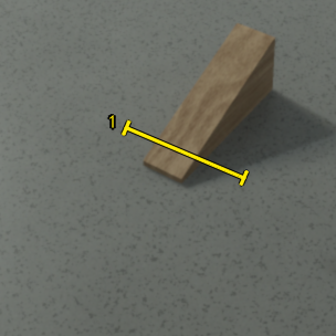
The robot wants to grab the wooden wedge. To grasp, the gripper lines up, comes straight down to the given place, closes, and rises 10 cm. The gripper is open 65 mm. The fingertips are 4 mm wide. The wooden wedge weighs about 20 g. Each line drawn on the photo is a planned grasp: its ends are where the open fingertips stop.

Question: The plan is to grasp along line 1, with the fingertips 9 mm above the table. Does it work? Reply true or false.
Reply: false
